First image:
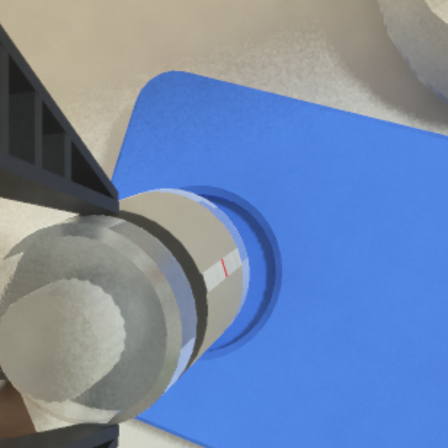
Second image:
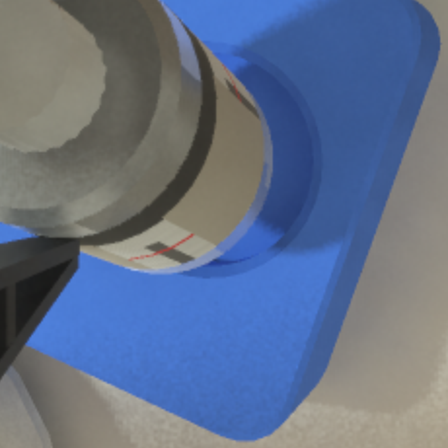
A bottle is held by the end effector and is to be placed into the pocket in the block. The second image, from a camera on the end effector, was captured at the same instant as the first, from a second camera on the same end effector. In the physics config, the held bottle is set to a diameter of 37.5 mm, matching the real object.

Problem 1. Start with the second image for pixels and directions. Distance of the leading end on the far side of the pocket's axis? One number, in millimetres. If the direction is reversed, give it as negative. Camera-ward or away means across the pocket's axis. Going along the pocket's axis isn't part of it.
0.6
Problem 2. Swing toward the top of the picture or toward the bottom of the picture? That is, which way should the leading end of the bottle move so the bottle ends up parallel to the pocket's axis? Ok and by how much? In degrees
14° up
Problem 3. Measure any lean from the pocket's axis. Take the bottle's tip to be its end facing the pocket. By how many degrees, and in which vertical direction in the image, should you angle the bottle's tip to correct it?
14° up
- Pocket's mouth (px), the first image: [194, 273]
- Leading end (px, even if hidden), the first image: [170, 268]
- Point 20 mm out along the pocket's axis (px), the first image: [168, 269]
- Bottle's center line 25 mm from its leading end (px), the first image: [134, 292]
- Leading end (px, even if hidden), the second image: [166, 164]
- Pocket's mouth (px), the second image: [202, 159]
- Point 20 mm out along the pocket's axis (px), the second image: [170, 165]
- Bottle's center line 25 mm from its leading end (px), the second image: [117, 133]
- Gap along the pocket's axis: 20.3 mm
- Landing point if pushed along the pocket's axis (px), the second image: [199, 159]
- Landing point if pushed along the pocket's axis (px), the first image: [196, 273]
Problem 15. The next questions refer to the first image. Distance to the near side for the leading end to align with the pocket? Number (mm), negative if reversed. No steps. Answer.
-0.6
